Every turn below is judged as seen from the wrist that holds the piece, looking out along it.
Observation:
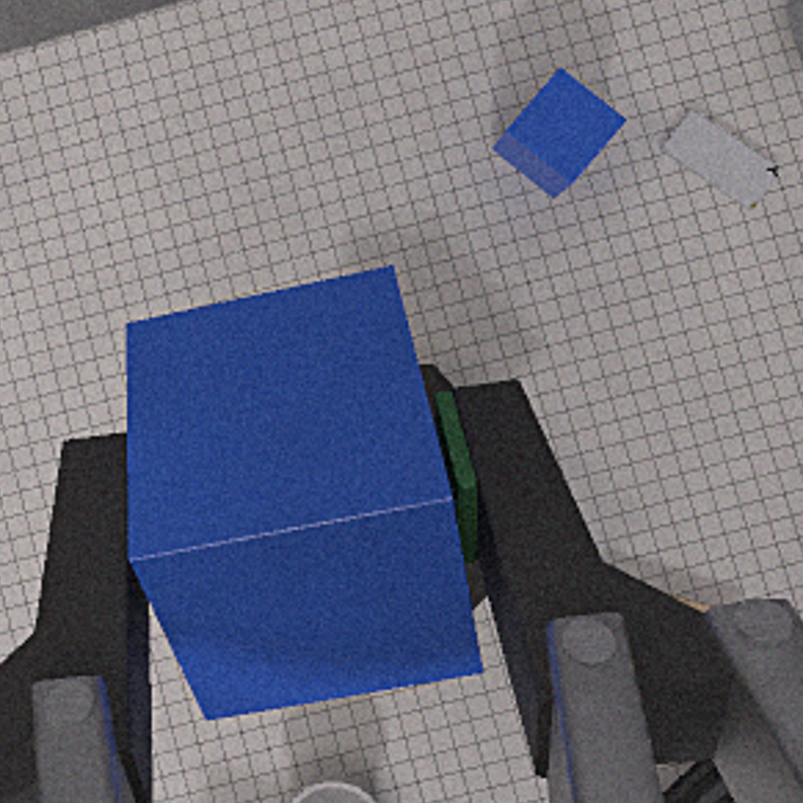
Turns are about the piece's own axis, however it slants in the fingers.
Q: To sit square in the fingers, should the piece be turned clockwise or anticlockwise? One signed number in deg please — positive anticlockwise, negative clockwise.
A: -6
